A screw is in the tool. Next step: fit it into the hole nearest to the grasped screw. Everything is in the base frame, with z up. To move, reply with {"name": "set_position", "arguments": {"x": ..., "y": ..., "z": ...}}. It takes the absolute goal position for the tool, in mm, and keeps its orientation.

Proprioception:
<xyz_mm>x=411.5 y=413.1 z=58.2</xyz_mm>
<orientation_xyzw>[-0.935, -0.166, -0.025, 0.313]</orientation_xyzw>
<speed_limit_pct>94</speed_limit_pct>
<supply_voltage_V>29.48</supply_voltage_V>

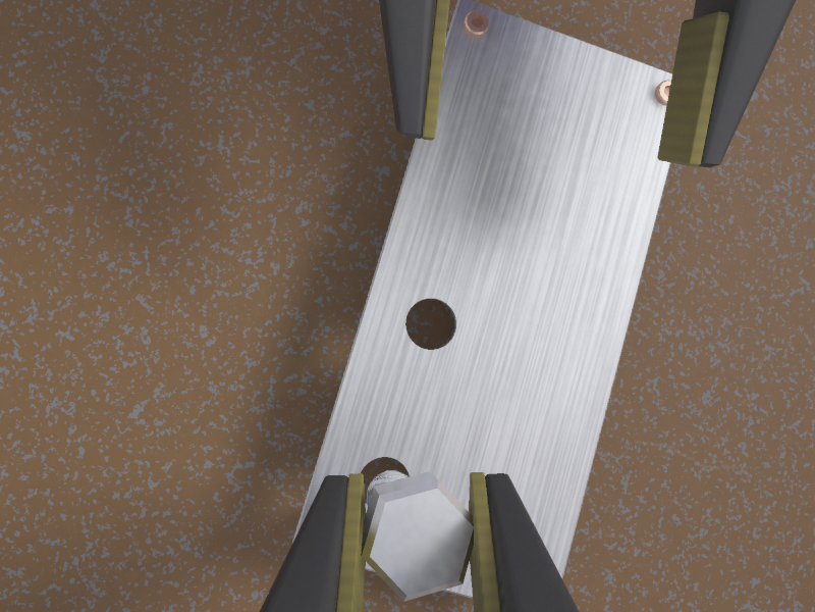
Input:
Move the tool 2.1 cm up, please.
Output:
{"name": "set_position", "arguments": {"x": 411.5, "y": 413.1, "z": 79.2}}
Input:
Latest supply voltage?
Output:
29.48 V
